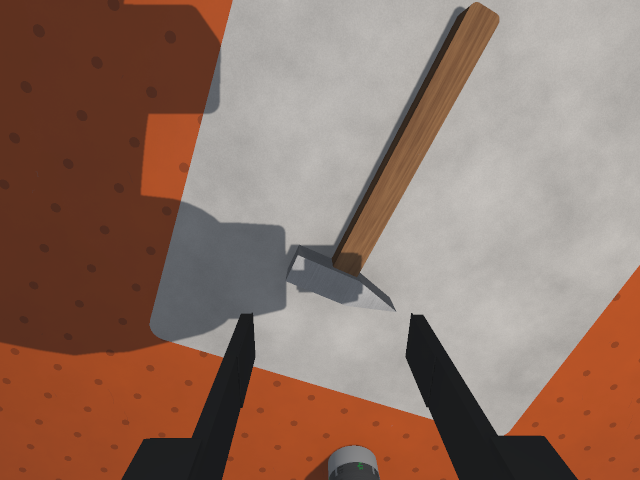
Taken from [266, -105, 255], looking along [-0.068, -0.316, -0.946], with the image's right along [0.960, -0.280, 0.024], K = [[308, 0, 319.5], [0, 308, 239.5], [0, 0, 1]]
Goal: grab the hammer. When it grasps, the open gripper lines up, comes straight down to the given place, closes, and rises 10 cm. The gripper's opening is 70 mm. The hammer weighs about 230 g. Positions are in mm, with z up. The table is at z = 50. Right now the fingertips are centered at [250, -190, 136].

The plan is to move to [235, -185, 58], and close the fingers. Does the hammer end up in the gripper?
No.

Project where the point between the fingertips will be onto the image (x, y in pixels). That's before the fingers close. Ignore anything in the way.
[302, 265]
